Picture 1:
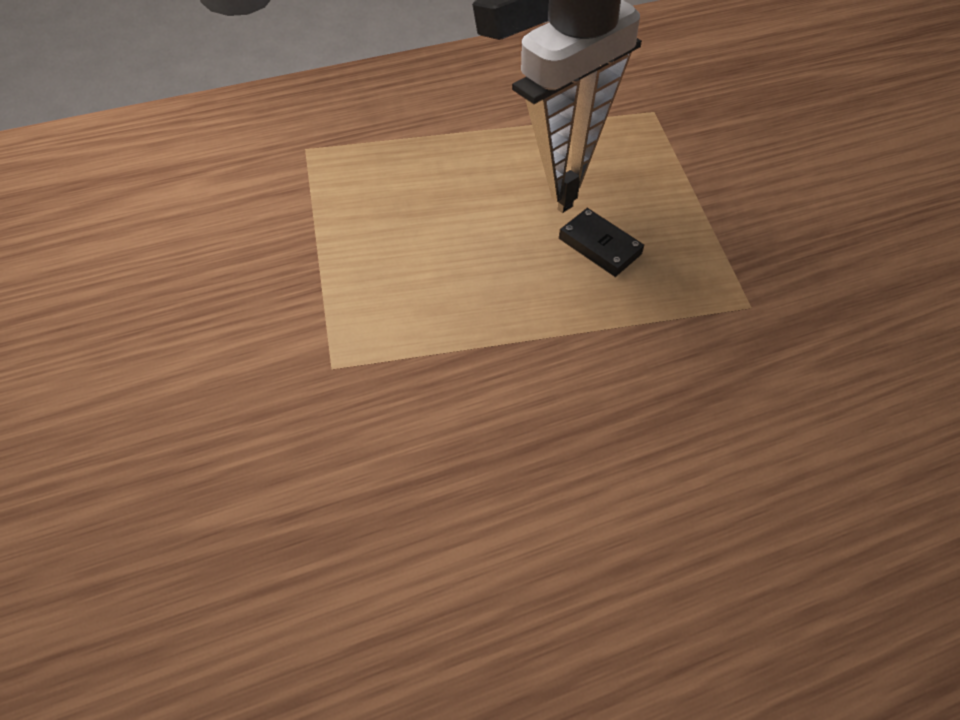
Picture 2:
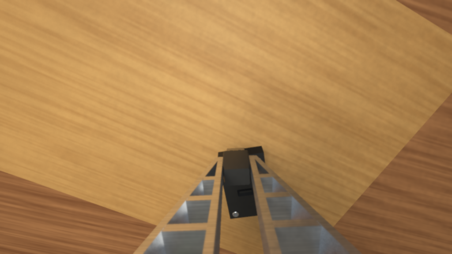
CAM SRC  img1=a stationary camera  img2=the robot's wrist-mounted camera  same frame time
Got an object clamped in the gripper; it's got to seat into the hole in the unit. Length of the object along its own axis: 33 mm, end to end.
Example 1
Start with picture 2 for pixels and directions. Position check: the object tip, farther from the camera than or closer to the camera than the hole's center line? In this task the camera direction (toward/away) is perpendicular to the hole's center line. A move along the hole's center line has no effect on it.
Closer
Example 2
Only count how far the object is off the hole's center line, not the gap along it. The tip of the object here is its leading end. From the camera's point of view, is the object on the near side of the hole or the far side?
The near side.
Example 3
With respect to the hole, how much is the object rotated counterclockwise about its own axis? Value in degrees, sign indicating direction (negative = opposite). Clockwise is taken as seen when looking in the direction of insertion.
-6.0
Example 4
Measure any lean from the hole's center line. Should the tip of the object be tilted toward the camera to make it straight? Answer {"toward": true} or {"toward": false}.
{"toward": true}
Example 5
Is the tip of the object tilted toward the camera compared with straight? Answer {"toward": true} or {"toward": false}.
{"toward": false}
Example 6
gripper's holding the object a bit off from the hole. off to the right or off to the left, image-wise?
to the left
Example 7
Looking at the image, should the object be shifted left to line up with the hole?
No
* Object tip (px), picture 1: (565, 208)
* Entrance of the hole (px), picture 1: (605, 239)
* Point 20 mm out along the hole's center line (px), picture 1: (609, 222)
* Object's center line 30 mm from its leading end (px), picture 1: (568, 179)
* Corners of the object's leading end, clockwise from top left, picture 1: (557, 209), (568, 203), (573, 206), (562, 213)
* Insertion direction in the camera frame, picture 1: [-0.03, 0.57, 0.82]
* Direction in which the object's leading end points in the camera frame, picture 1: [0.00, 0.61, 0.80]
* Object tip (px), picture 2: (235, 151)
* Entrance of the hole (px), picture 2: (245, 192)
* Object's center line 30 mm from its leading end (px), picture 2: (236, 174)
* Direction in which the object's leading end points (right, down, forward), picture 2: [0.02, -0.31, 0.95]
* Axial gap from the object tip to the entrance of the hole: 7.3 mm
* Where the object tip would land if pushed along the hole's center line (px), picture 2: (235, 147)
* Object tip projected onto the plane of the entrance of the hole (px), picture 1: (564, 214)
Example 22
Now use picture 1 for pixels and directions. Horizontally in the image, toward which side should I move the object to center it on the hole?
The right.
